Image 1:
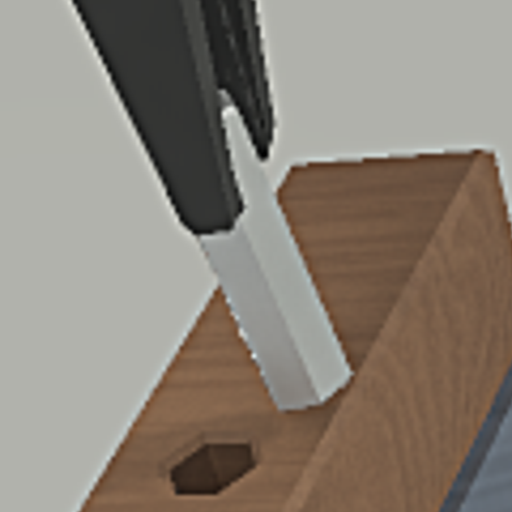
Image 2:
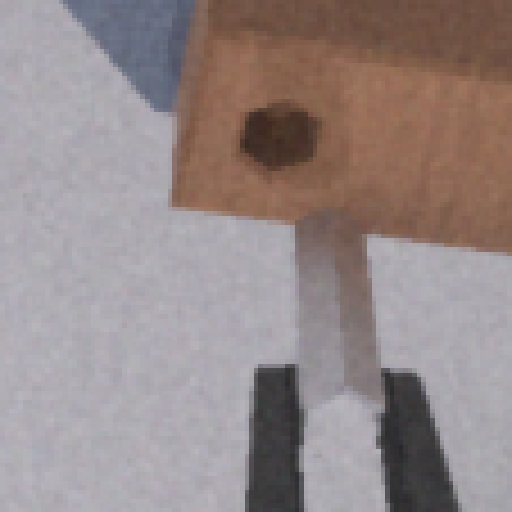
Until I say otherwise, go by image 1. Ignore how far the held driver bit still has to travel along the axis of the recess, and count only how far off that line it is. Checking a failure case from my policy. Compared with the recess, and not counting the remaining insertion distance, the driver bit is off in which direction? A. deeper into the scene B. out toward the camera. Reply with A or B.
A
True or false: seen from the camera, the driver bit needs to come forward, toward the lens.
True
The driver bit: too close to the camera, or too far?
Too far
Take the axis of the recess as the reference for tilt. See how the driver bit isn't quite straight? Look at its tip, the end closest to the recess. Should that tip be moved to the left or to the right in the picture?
Left
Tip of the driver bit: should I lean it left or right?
Left.
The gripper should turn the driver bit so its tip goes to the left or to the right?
So the tip goes to the left.
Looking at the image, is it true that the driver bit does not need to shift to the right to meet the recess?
Yes
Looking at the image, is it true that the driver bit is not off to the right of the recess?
No
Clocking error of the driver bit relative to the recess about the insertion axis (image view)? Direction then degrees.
CCW 7 deg
